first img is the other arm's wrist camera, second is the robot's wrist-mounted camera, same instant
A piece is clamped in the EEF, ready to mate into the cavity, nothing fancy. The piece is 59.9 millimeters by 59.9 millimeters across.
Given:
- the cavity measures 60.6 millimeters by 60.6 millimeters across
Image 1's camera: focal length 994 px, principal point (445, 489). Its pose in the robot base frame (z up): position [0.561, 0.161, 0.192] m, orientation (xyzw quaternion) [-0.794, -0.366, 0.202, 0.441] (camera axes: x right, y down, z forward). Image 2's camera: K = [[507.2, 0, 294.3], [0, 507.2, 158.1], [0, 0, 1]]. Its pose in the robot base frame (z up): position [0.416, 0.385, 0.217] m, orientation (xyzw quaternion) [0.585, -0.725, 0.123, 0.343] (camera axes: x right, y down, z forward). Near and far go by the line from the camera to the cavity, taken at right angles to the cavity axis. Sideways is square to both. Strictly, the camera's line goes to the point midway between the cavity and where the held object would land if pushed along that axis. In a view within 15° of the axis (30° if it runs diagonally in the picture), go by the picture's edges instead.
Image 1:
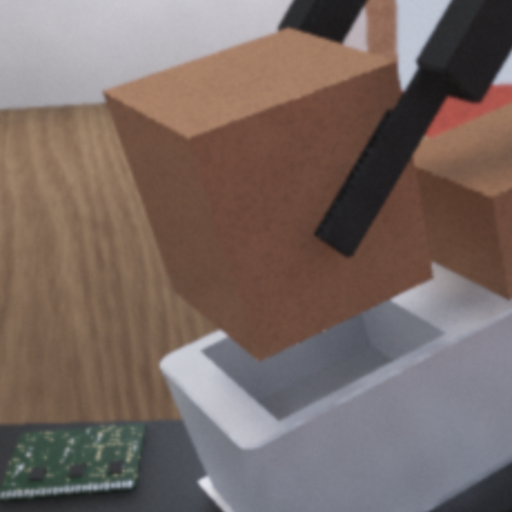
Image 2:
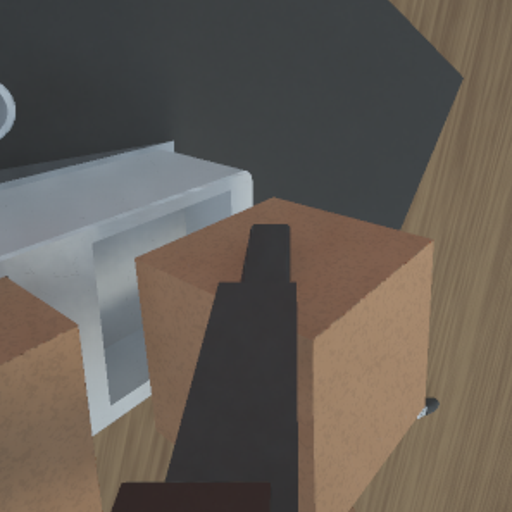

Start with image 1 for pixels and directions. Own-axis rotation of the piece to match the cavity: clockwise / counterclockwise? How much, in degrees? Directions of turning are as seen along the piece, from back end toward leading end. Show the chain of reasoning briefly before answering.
Across its leading end, its midline runs from (213, 324) to (380, 249)
Matched to the cavity, that would run from (213, 324) to (381, 249)
So it's rolled about 1° counterclockwise
So: 1 deg clockwise

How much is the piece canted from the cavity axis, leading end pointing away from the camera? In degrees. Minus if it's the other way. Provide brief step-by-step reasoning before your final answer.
If it were straight, the piece would be seen about 65° from end-on
It's seen about 64° from end-on
Its back end leans 65 - 64 = 1° closer to the camera, so its leading end points farther from the camera
So: 1

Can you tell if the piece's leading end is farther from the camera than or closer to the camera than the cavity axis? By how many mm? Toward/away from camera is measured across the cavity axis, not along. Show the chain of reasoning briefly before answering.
Image 1: leading end at (300, 285), cavity at (318, 342)
Image 2: leading end at (218, 304), cavity at (175, 289)
Let g be the gap along the axis, d the offset away from image 1's camera, and s the offset to the right in image 1
s ≈ -0.3 mm
In image 1 it looks 18.0 mm out along the axis: 0.88 g + 0.48 d = 18.0
In image 2 it looks -2.0 mm across the axis (down is positive): 0.92 d + 0.39 s = -2.0
Solving: g = 21.6 mm, d = -2.0 mm
So: 2.0 mm closer
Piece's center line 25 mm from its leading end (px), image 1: (279, 209)
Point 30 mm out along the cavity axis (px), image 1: (292, 258)
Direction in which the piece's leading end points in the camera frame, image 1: [0.14, 0.76, 0.64]
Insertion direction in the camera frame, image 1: [0.19, 0.76, 0.62]
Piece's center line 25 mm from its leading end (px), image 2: (273, 330)
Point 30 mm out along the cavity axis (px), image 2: (234, 319)
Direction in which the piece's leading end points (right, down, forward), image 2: [-0.78, -0.15, 0.61]
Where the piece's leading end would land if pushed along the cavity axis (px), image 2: (177, 283)
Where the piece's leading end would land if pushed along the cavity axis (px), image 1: (318, 345)
